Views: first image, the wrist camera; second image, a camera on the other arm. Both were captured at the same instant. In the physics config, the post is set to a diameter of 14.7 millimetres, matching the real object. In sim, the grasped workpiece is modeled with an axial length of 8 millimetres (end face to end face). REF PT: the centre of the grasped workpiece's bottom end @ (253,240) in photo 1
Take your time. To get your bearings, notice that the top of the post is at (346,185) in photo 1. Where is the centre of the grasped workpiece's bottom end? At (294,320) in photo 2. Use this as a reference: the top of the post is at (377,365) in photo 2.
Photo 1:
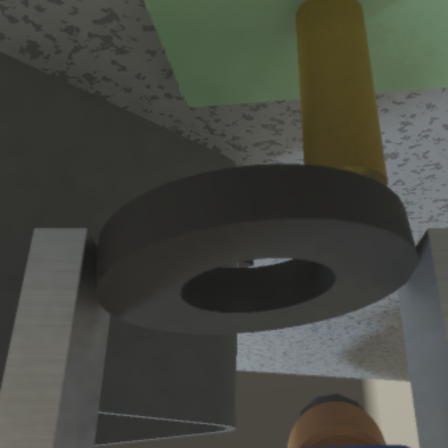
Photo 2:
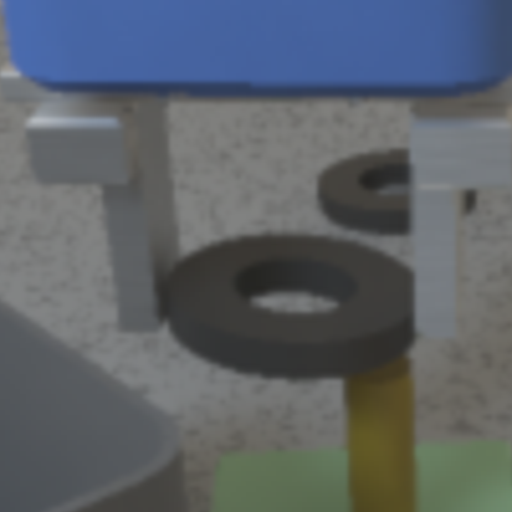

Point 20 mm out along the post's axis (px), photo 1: (357,297)
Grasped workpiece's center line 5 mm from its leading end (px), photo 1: (256,268)
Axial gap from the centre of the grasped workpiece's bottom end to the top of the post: 10.2 mm
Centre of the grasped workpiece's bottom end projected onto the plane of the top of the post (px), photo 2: (297,364)
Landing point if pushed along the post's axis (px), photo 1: (253,186)
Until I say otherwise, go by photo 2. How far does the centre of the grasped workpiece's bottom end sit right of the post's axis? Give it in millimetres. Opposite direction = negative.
-16.5
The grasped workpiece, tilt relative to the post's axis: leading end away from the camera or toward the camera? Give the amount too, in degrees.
Toward, 1°
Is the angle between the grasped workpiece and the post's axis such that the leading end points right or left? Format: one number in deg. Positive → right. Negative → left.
-6
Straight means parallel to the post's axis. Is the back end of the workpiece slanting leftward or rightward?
It slants rightward.
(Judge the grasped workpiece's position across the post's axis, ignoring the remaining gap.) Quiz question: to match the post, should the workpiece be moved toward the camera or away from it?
Toward it
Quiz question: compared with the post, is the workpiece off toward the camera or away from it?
Away from it
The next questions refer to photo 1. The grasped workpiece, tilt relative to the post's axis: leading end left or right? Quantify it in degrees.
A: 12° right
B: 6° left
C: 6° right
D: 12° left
B
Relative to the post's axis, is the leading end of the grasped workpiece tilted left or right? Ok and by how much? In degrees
Left, 6°
